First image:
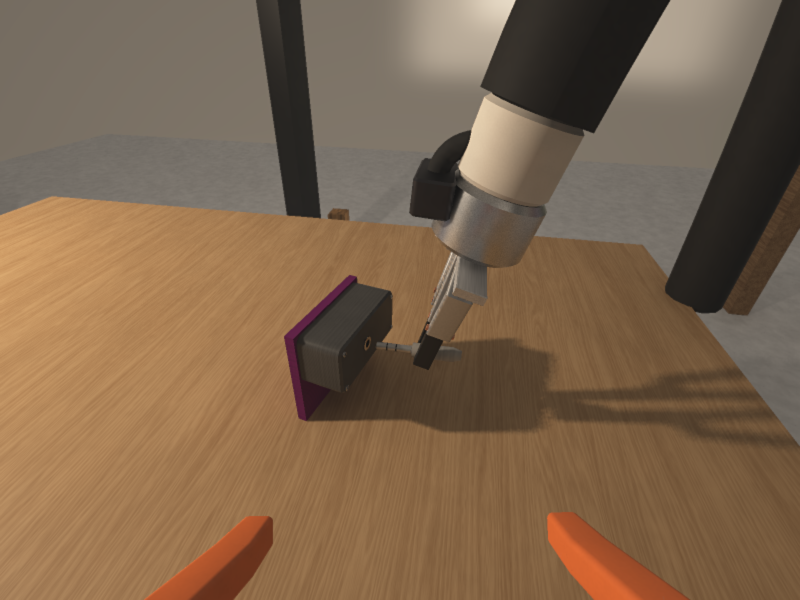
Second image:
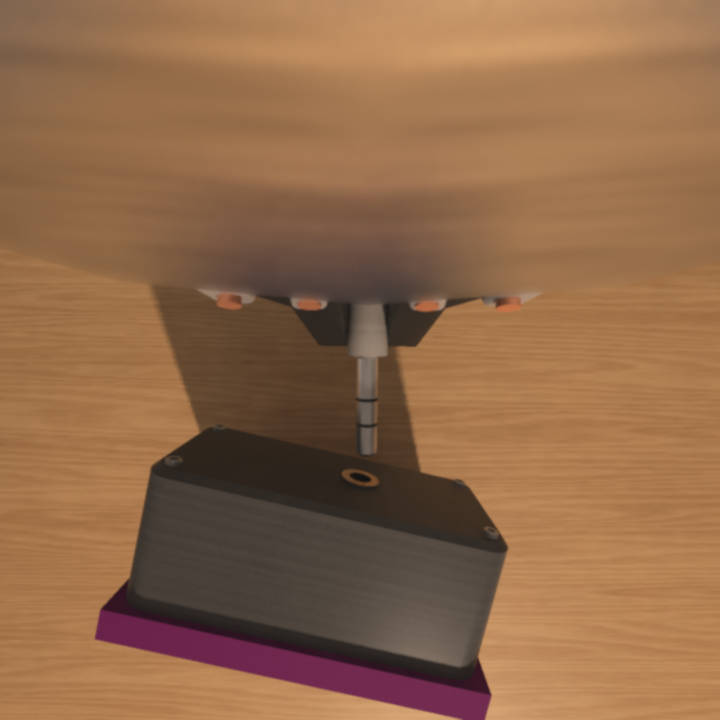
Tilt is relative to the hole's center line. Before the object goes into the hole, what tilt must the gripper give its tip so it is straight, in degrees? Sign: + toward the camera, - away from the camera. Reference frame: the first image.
-9°
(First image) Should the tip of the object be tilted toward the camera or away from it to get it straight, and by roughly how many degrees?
Away from the camera, 9°
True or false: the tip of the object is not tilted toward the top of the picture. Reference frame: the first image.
True
